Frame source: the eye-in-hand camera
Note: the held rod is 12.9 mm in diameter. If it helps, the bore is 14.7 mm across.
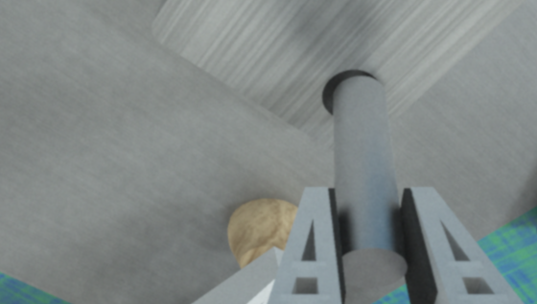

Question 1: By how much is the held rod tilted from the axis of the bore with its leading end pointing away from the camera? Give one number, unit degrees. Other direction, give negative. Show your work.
Leading end at (359, 97)
30 mm back along its center line: (365, 188)
If it were straight, that would be at (375, 178)
The difference has a component of 8.4 px farther from the camera
At about 3.59 px/mm, that's 8.4 / 3.59 = 2.3 mm
Its rear end leans asin(2.3 / 30) = 4° that way, so its leading end points closer to the camera
=> -4

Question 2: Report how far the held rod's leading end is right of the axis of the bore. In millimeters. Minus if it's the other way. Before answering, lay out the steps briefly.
Leading end at (359, 97), bore at (351, 95)
Gap along the axis ≈ 0.8 mm
Pushed straight in, it lands at (358, 95)
Its miss has a component of 7.2 px right
Scale that way ≈ 4.11 px/mm
Offset = 7.2 / 4.11 = 1.8 mm
=> 1.8

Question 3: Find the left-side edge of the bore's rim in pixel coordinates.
(322, 101)

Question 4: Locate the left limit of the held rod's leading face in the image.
(333, 101)

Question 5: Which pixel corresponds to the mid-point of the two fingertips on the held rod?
(365, 210)

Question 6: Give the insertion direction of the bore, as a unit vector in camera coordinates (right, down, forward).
[0.00, -0.65, 0.76]

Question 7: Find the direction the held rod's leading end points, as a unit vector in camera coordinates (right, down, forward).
[0.06, -0.72, 0.70]

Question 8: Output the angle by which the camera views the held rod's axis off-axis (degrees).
38

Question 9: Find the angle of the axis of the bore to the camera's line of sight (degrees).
34
